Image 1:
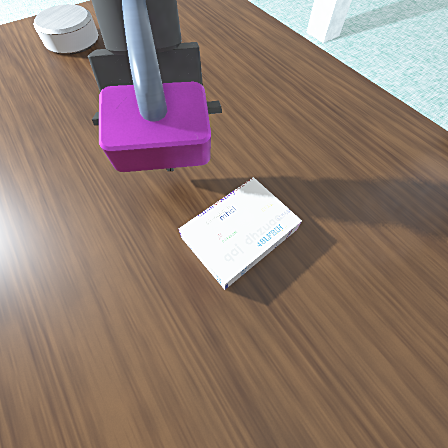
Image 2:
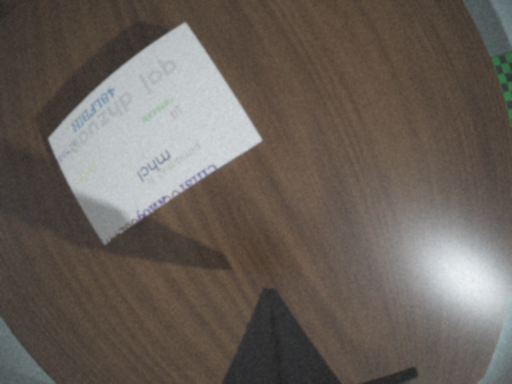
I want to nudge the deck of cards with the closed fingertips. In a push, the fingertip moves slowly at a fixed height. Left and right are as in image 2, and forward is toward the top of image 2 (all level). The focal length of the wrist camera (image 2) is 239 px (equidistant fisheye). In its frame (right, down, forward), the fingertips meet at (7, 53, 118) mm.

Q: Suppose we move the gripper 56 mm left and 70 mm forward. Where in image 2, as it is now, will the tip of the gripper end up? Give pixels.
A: (151, 157)

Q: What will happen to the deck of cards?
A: It slides along with almost no turn.

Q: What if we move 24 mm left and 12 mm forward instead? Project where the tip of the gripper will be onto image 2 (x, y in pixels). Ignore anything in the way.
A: (222, 272)

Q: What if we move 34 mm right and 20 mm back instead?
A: (325, 315)
